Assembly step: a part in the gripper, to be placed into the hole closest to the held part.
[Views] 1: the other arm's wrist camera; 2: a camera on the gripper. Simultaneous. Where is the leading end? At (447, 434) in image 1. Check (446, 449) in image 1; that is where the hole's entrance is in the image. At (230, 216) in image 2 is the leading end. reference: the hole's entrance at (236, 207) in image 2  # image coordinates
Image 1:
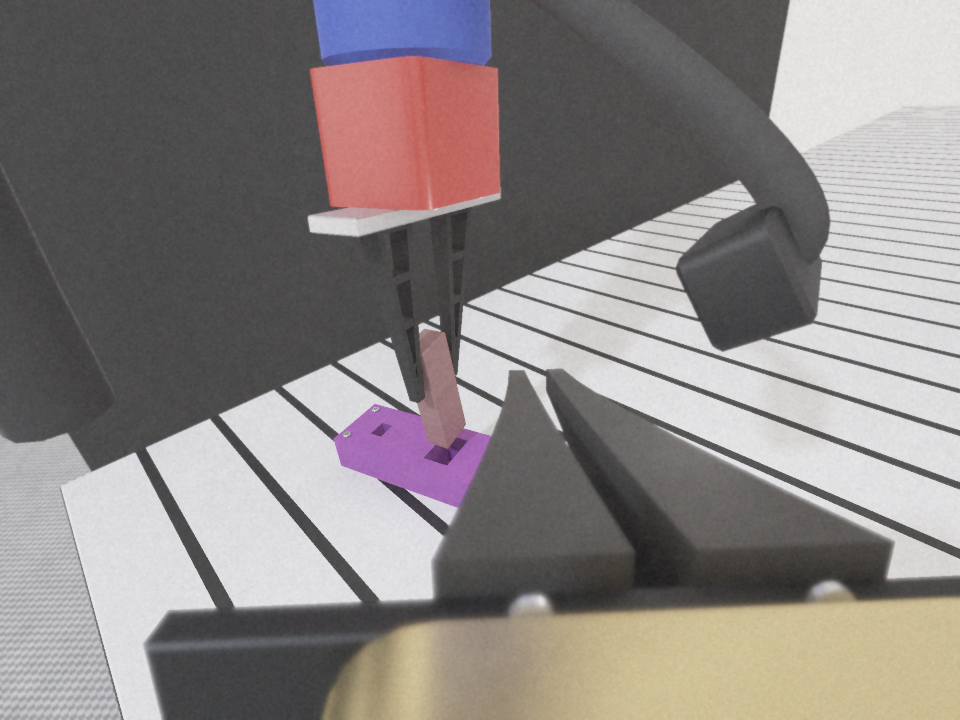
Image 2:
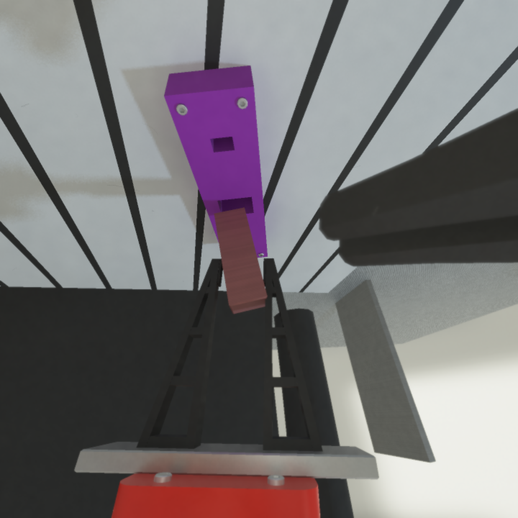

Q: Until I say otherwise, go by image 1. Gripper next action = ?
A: Tilt the part's tail end 5° to the right and 6° further from the camera, pivoting on its leading end. Shift the part 2.2 mm to the left and 3.2 mm nearer to the camera. Then push it straight in.

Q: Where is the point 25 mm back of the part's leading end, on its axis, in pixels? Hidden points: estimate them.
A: (438, 398)

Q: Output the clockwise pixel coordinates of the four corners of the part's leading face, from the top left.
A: (448, 420), (464, 425), (447, 448), (430, 442)

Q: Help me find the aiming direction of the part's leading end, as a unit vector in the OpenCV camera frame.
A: [0.15, 0.79, 0.59]

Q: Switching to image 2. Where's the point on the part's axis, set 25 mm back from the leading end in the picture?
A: (237, 248)

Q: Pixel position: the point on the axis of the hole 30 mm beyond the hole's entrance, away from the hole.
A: (238, 245)

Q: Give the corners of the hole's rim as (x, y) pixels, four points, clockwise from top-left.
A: (217, 200), (251, 196), (253, 212), (222, 216)

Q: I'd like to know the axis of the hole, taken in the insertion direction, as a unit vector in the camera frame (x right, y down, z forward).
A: [-0.10, -0.85, 0.52]

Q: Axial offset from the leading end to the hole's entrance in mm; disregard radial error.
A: 7.1 mm

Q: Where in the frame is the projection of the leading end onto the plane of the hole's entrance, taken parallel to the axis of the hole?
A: (230, 207)

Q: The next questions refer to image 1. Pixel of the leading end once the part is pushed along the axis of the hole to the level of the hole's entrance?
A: (449, 444)

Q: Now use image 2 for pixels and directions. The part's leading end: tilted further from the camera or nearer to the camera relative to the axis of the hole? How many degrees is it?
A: 1° further

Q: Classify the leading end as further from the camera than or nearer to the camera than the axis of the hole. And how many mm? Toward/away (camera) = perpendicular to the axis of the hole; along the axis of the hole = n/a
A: 0.7 mm further

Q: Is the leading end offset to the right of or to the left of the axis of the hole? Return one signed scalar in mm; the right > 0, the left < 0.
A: -3.7

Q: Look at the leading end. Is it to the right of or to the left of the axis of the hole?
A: left
